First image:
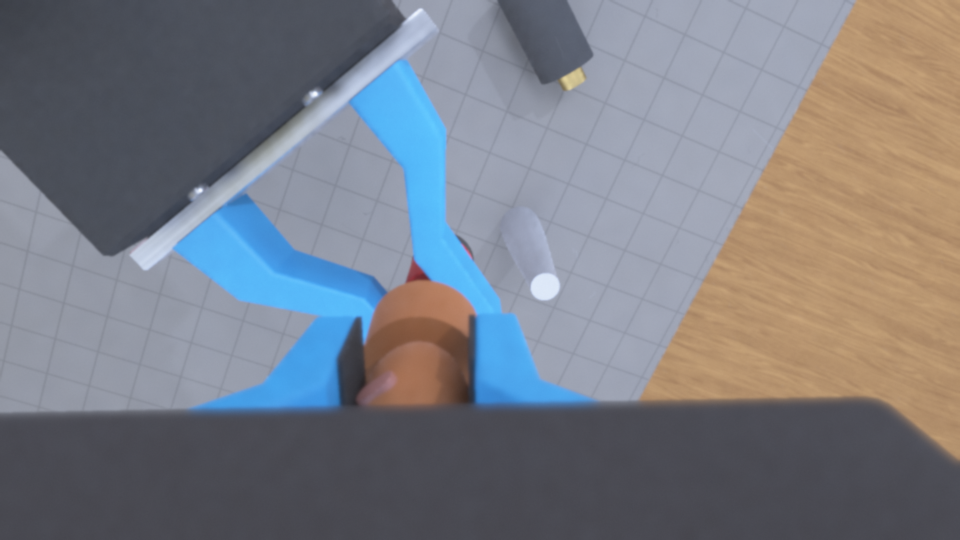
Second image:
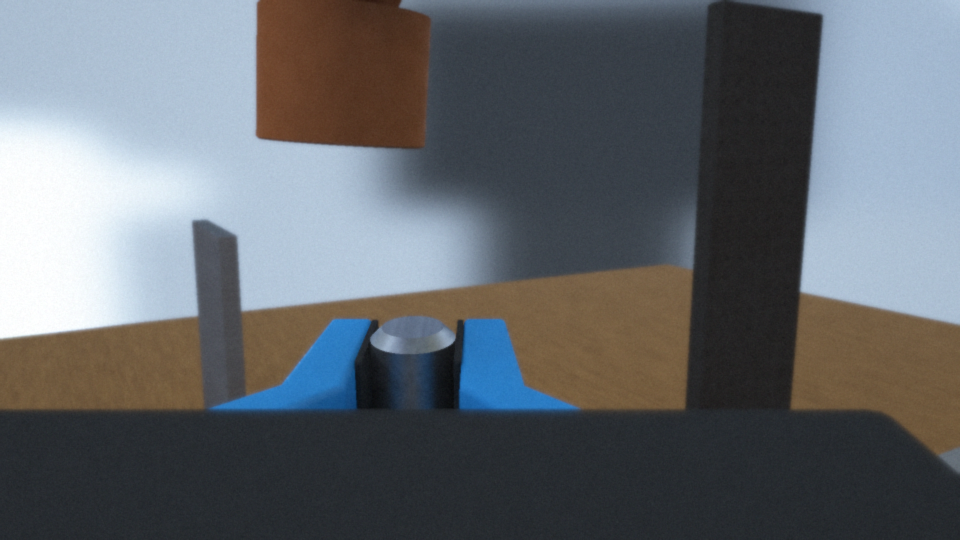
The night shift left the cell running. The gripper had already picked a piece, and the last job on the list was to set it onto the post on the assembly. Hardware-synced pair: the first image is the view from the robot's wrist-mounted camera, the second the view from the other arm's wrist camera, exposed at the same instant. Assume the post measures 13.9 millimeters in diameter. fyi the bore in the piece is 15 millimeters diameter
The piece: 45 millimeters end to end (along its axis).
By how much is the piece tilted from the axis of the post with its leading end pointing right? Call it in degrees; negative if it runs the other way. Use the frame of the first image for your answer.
-1.3

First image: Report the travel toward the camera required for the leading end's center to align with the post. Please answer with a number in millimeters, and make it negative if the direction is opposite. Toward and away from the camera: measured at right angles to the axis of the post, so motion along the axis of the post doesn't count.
-12

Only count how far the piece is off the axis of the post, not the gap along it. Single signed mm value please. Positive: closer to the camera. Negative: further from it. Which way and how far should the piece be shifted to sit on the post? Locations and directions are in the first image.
-12

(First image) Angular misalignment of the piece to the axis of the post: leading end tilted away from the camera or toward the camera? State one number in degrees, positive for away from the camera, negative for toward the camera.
-6.3

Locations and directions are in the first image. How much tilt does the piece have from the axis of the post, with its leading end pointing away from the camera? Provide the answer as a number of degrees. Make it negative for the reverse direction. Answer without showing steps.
-6.3
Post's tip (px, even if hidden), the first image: (432, 334)
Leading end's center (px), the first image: (425, 330)
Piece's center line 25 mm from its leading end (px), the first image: (417, 394)
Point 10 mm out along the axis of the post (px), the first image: (430, 349)
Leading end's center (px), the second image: (342, 143)
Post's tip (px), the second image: (412, 326)
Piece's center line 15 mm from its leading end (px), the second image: (345, 29)
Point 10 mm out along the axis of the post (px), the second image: (411, 267)
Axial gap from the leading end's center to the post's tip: 31 mm
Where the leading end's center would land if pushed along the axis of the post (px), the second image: (353, 349)
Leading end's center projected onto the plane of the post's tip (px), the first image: (433, 286)

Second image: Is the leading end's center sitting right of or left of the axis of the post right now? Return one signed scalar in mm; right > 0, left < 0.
-9

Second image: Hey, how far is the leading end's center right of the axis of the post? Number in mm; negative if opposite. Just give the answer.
-9
